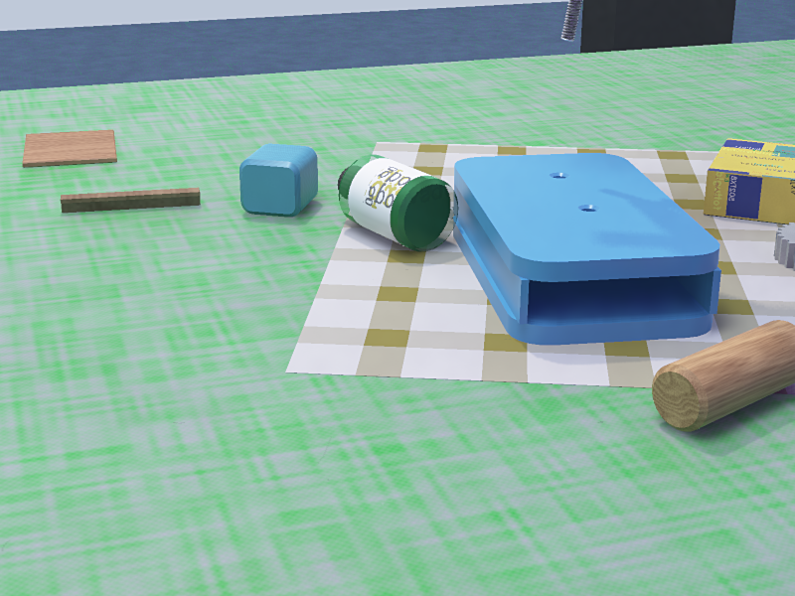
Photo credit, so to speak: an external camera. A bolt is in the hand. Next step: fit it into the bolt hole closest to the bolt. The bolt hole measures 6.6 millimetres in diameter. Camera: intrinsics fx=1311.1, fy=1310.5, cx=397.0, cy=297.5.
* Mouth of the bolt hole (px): (559, 175)
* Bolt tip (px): (567, 39)
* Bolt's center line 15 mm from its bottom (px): (574, 4)
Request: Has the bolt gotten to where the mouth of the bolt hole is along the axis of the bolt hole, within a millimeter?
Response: No
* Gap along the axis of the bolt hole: 60.1 mm
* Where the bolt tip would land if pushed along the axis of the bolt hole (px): (560, 173)
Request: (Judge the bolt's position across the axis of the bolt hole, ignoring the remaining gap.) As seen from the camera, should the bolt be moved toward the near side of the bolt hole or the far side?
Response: near
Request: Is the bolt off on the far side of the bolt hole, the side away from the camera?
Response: Yes
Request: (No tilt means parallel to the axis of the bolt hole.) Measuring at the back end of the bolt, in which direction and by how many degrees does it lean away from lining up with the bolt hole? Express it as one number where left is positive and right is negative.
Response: -9°
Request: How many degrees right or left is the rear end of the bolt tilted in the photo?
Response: 9° right.
